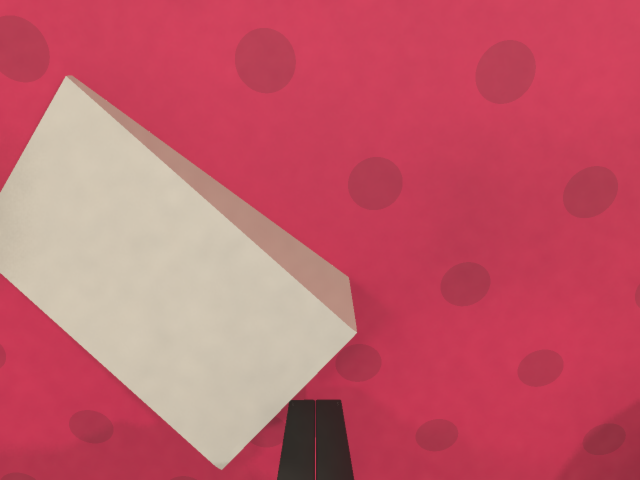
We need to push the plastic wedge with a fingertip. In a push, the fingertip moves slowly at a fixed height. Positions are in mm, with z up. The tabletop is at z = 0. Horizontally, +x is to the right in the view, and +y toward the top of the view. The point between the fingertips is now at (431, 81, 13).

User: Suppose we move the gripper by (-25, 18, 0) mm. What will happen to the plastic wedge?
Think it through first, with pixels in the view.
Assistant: The push goes from (315, 412) to (230, 367).
In the view, it goes mostly left.
The center of mass is at (194, 300). Projected to the push's height, it's at (192, 305).
The push's line passes below the center of mass.
Pushing left, below the center of mass, turns it clockwise.
Answer: It slides, and turns clockwise by about 15° (seen from above).

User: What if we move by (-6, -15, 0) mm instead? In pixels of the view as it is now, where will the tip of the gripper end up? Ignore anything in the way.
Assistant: (298, 447)

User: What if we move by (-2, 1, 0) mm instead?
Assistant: (309, 409)
